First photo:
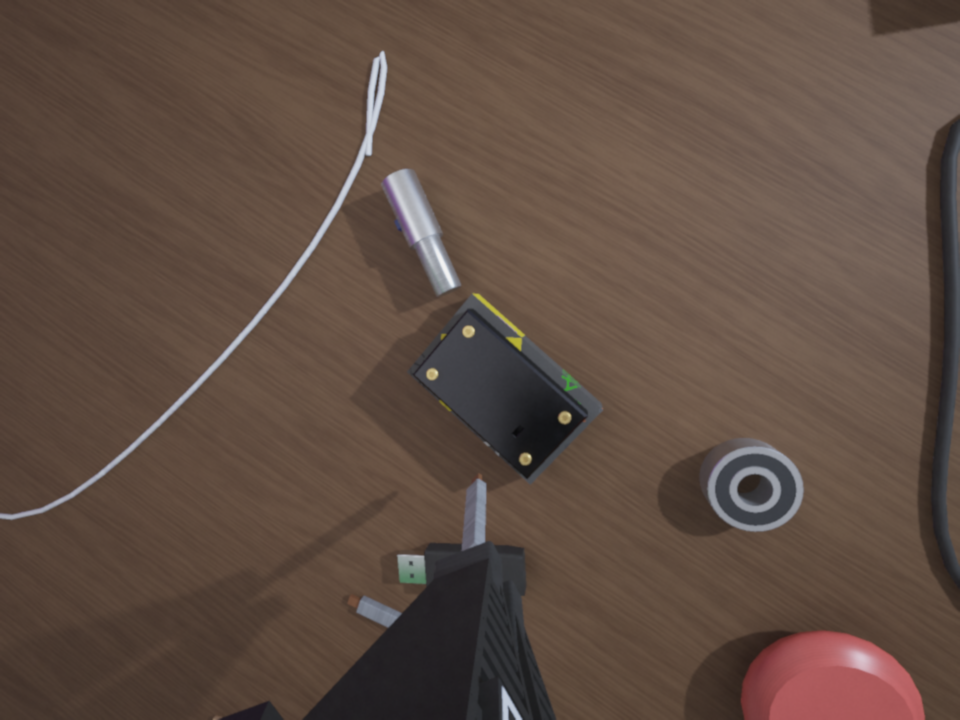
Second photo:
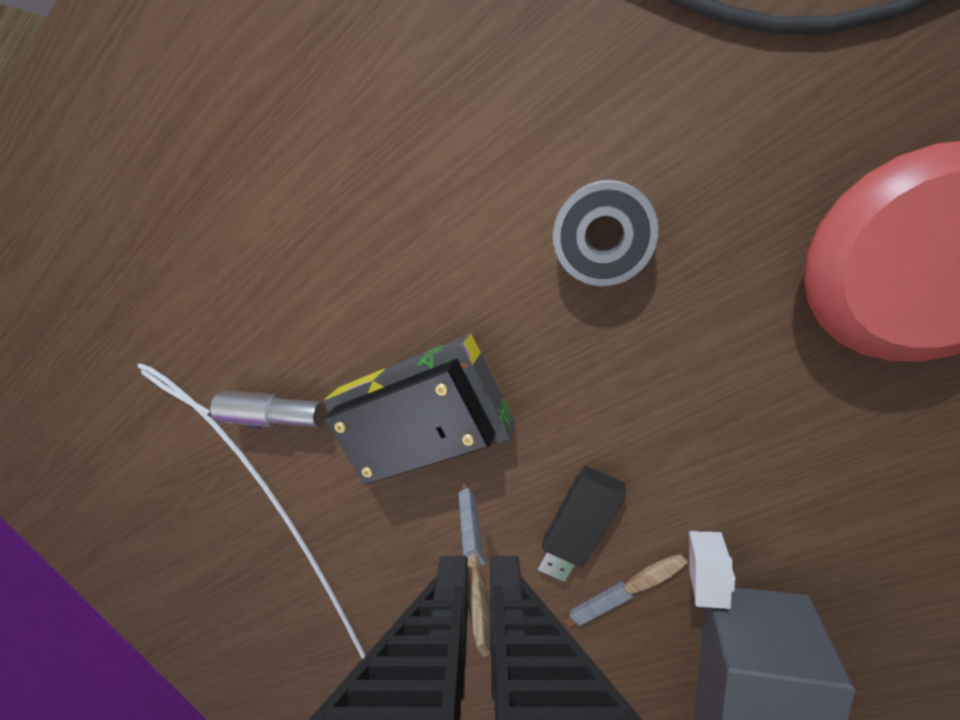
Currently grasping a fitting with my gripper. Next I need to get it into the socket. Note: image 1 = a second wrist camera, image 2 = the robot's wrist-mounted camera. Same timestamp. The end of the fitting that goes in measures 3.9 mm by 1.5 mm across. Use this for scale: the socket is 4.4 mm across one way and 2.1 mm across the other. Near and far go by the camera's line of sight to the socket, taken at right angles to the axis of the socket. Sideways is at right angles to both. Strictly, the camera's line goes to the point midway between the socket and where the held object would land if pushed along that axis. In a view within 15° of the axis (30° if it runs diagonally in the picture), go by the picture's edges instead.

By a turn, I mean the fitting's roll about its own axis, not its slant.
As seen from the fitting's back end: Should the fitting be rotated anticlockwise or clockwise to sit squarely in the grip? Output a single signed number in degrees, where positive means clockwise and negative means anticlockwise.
+27

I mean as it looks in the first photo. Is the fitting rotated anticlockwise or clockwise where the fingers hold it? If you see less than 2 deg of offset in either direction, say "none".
Anticlockwise

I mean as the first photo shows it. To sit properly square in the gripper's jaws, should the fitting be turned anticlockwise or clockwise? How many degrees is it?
Clockwise, 27 deg
